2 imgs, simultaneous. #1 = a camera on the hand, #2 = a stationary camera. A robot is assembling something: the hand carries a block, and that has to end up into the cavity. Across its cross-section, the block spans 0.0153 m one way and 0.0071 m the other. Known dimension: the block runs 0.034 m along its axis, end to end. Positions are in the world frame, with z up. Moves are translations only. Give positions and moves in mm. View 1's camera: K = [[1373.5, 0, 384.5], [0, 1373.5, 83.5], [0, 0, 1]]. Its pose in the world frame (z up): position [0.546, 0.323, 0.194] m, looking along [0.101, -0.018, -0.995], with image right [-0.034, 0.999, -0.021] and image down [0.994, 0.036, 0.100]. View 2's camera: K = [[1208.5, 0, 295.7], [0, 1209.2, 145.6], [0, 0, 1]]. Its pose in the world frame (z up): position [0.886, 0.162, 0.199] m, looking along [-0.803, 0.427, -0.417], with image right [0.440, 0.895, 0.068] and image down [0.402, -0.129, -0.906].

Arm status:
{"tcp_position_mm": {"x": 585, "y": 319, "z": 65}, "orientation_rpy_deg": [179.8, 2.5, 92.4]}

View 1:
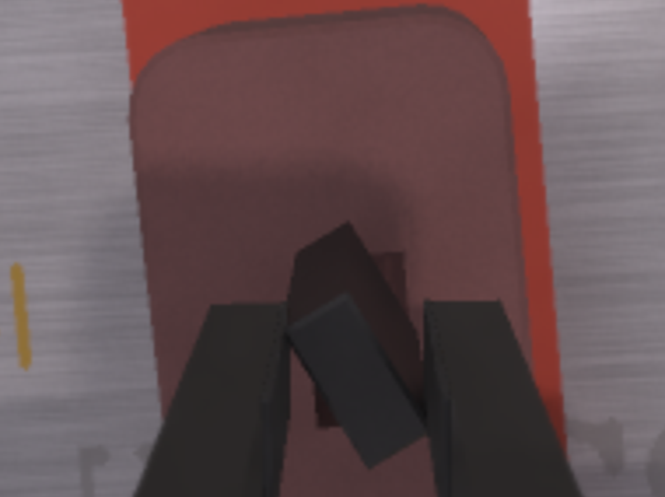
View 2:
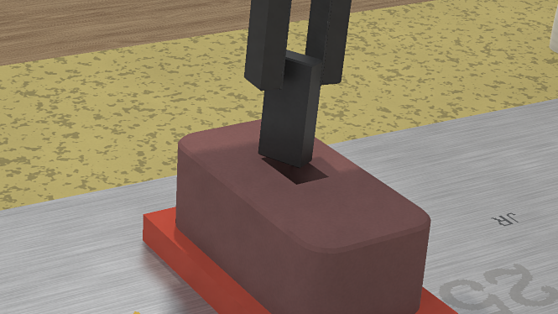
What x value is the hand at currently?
585 mm

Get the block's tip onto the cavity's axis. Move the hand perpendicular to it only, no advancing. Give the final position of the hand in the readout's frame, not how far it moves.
{"x": 591, "y": 320, "z": 65}
